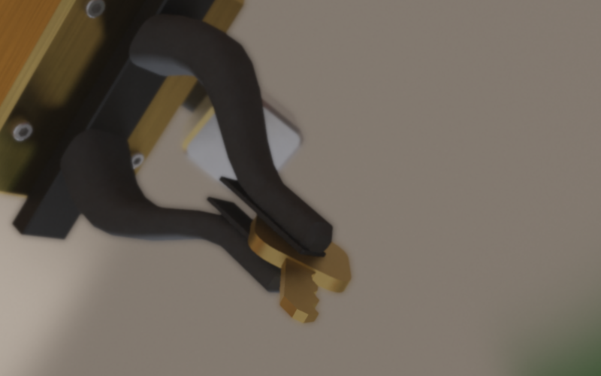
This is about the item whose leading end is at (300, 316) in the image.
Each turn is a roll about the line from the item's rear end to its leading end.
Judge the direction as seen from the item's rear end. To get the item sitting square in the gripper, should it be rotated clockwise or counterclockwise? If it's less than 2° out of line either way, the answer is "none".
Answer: counterclockwise
